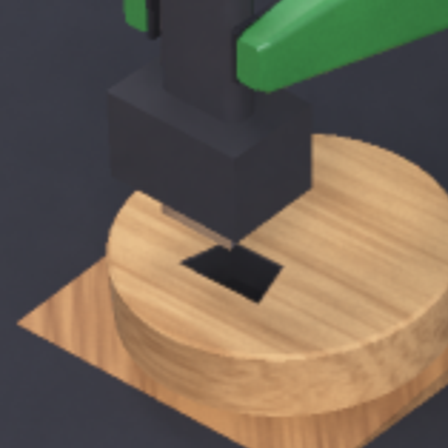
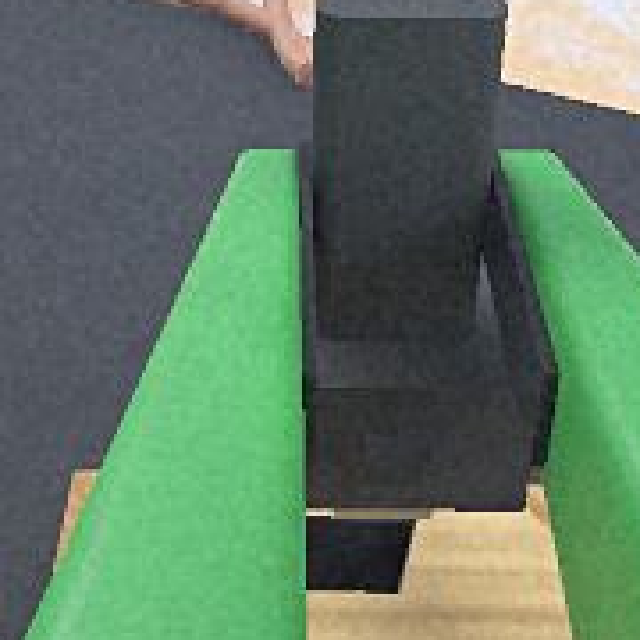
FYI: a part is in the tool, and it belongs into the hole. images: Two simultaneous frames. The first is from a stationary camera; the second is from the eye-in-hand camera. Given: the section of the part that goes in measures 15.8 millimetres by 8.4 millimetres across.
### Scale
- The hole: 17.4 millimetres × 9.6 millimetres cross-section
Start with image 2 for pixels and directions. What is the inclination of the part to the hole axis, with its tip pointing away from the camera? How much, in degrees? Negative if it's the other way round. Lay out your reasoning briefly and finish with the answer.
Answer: If it were straight, the part would be seen about 43° from end-on
It's seen about 40° from end-on
Its rear end leans 43 - 40 = 3° closer to the camera, so its tip points farther from the camera
=> +3
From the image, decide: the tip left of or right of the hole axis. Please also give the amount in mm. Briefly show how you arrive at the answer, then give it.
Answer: Tip at [380, 488], hole at [343, 553]
Gap along the axis ≈ 9.2 mm
Pushed straight in, it lands at [374, 545]
Its miss has a component of 30.2 px right
Scale that way ≈ 8.64 px/mm
Offset = 30.2 / 8.64 = 3.5 mm
=> right, 3.5 mm
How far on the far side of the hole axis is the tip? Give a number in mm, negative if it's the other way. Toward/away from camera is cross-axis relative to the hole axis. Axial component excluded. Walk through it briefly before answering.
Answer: Image 2: tip at [380, 488], hole at [343, 553]
Image 1: tip at [212, 220], hole at [237, 268]
Let g be the gap along the axis, d the offset away from image 2's camera, and s the offset to the right in image 2
s ≈ 3.5 mm
In image 2 it looks 7.2 mm out along the axis: 0.64 g + 0.77 d - 0.01 s = 7.2
In image 1 it looks 8.2 mm out along the axis: 0.78 g - 0.39 d + 0.5 s = 8.2
Solving: g = 9.2 mm, d = 1.8 mm
=> +1.8
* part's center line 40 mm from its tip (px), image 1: [206, 23]
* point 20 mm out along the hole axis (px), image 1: [229, 174]
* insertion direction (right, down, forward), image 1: [0.02, 0.68, 0.73]
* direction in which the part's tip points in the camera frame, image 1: [-0.03, 0.68, 0.73]
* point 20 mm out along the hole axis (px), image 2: [354, 425]
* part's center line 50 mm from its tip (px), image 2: [403, 117]
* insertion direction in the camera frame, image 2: [-0.04, 0.89, 0.45]
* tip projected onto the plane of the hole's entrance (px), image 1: [216, 263]
